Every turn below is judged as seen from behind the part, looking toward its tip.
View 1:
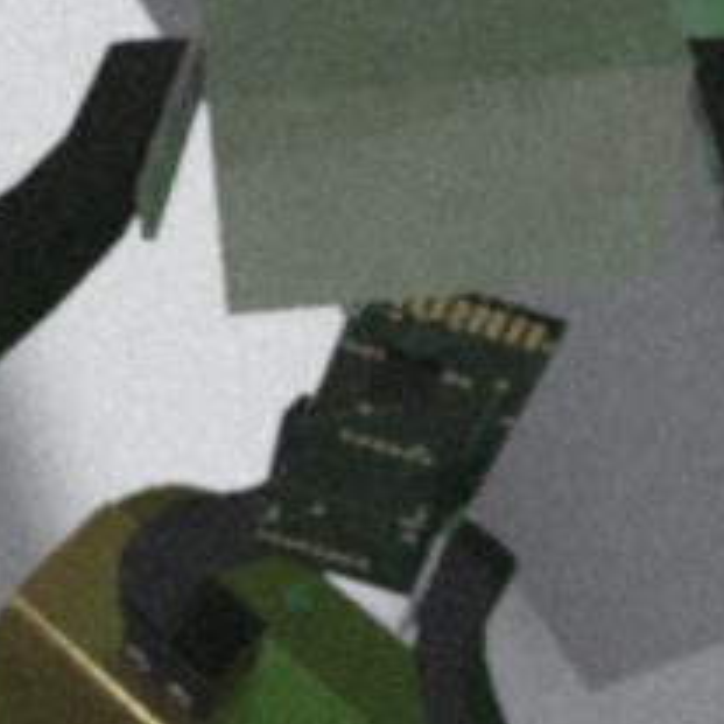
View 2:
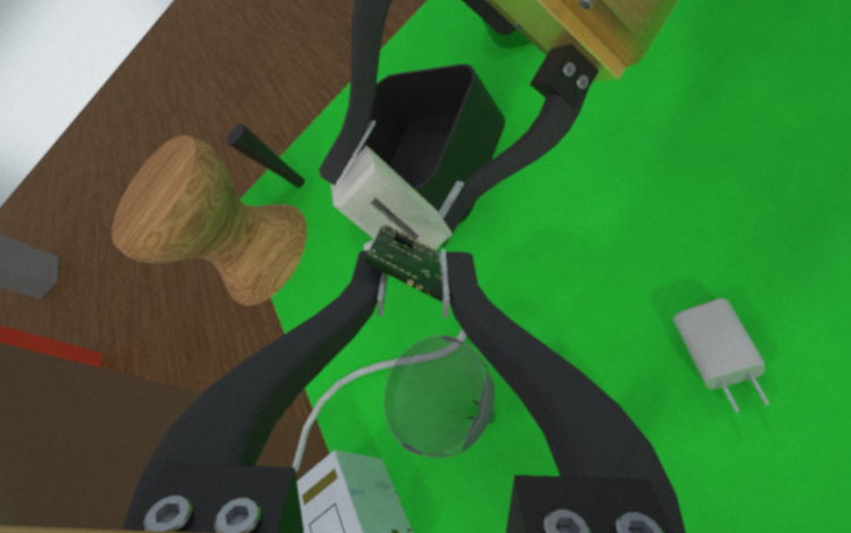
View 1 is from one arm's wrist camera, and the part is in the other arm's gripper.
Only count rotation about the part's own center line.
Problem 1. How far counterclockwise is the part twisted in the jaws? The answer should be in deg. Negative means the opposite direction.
-27
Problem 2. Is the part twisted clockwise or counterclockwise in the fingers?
Clockwise
